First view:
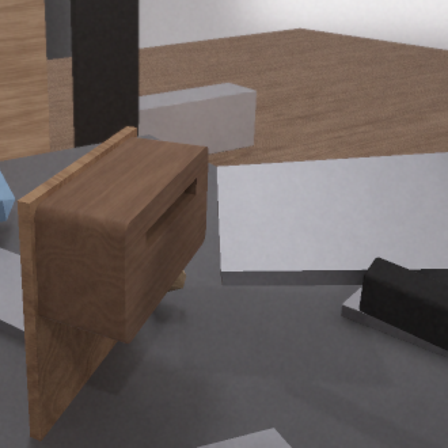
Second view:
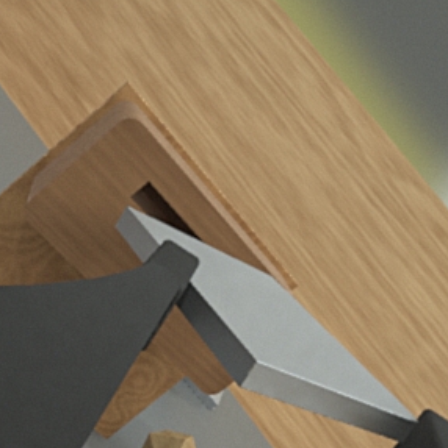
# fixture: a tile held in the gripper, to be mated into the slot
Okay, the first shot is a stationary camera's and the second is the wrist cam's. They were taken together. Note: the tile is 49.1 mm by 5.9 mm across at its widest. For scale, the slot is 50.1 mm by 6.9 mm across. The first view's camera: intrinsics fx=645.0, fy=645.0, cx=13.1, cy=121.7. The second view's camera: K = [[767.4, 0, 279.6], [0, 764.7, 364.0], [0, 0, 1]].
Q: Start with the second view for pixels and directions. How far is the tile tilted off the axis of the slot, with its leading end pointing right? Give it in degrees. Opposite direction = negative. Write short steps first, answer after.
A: Leading end at (199, 252)
50 mm back along its center line: (286, 349)
If it were straight, that would be at (227, 331)
The difference has a component of 50.8 px right
At about 4.71 px/mm, that's 50.8 / 4.71 = 10.8 mm
Its rear end leans asin(10.8 / 50) = 12° that way, so its leading end points left
Answer: -12
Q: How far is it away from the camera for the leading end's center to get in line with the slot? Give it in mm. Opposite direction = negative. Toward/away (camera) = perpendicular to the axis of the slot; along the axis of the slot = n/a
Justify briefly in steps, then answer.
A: The second view: leading end at (199, 252), slot at (198, 254)
The first view: leading end at (218, 221), slot at (173, 211)
Let g be the gap along the axis, d the offset away from the second view's camera, and s the offset to the right in the second view
s ≈ 0.2 mm
In the second view it looks -0.4 mm out along the axis: 0.34 g + 0.94 d = -0.4
In the first view it looks 14.2 mm out along the axis: 0.96 g + 0.29 d - 0.02 s = 14.2
Solving: g = 16.8 mm, d = -6.5 mm
Answer: +6.5
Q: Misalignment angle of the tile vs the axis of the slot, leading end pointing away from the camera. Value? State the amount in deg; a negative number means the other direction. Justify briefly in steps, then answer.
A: Leading end at (199, 252)
50 mm back along its center line: (286, 349)
If it were straight, that would be at (227, 331)
The difference has a component of 41.9 px away from the camera
At about 4.17 px/mm, that's 41.9 / 4.17 = 10.0 mm
Its rear end leans asin(10.0 / 50) = 12° that way, so its leading end points toward the camera
Answer: -12
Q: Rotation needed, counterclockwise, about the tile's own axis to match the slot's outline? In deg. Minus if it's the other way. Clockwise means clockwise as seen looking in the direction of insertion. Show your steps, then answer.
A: Across its leading end, its midline runs from (193, 262) to (204, 243)
Matched to the slot, that would run from (190, 260) to (207, 245)
So it's rolled about 18° counterclockwise
Answer: -18
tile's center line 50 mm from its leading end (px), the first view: (397, 214)
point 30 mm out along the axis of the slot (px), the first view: (265, 229)
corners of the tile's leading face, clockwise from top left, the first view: (216, 166), (217, 180), (222, 285), (220, 271)
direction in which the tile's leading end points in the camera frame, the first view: [-0.94, 0.09, 0.33]
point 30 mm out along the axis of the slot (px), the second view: (212, 293)
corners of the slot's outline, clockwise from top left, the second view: (129, 197), (148, 180), (260, 306), (243, 320)
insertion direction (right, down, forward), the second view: [-0.21, -0.45, 0.87]
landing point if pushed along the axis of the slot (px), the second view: (192, 233)
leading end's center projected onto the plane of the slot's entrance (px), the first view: (167, 211)
